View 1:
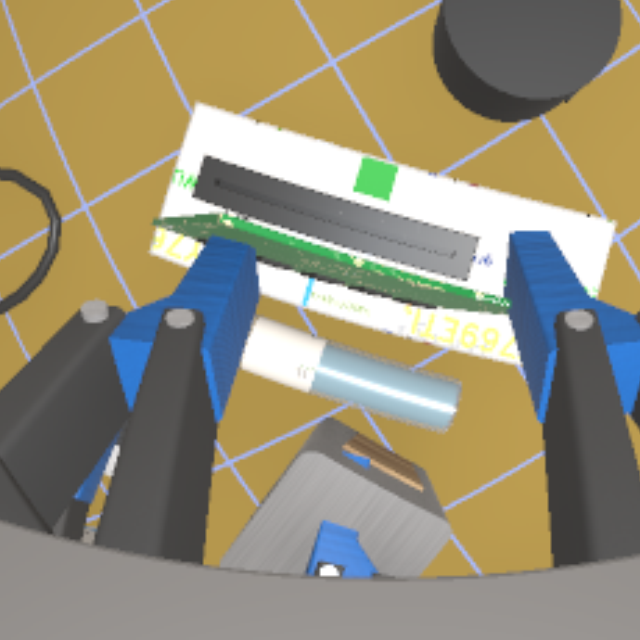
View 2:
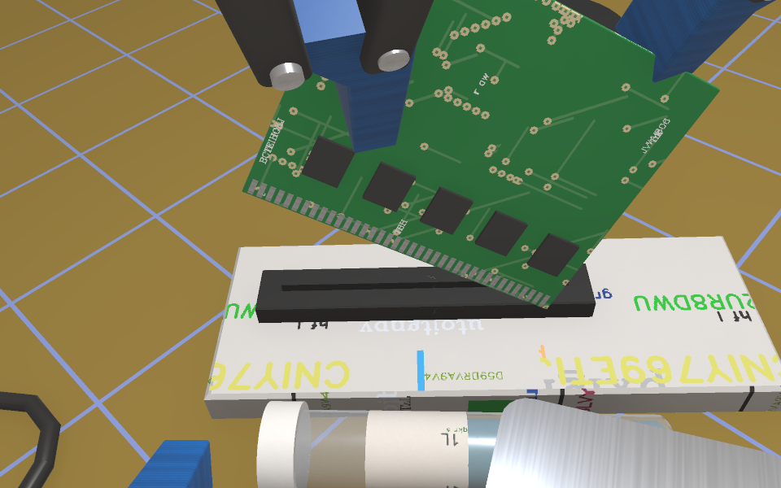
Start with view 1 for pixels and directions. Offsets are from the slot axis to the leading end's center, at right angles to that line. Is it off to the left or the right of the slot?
left
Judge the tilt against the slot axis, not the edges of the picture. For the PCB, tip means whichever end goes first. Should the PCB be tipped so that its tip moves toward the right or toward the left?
Its tip should move toward the right.
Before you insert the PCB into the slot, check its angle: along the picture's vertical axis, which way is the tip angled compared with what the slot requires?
Down
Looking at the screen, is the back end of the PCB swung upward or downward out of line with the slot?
upward
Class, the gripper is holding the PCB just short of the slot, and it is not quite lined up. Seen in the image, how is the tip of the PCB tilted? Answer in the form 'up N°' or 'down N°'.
down 3°
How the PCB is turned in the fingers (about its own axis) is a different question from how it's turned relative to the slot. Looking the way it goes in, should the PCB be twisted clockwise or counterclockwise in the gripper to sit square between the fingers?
It should be twisted counterclockwise in the gripper.
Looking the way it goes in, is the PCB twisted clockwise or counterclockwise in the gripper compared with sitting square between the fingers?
It's twisted clockwise in the gripper.
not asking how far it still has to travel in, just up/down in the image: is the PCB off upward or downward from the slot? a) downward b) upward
a
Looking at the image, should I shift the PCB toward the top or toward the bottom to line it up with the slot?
Shift it toward the top of the image.
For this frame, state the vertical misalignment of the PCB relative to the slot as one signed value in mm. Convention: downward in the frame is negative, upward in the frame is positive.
-13 mm
